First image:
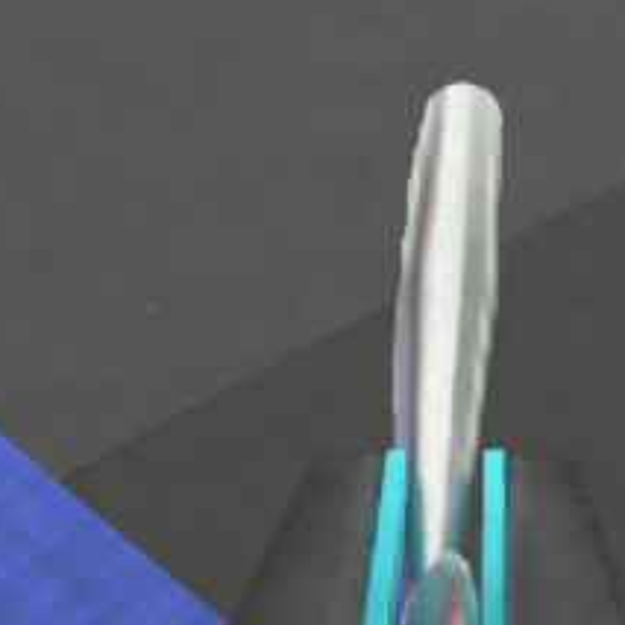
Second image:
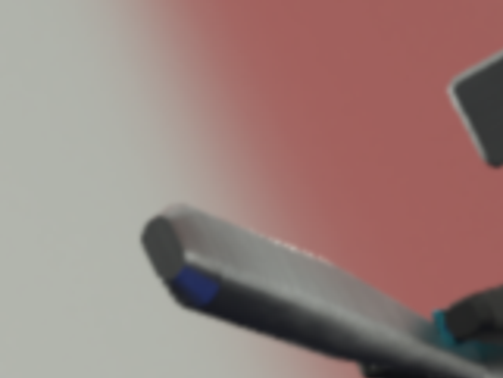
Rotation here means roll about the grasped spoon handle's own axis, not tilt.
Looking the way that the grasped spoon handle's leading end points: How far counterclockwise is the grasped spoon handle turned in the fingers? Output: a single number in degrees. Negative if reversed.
-13
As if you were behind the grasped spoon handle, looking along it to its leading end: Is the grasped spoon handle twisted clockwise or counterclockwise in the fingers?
clockwise
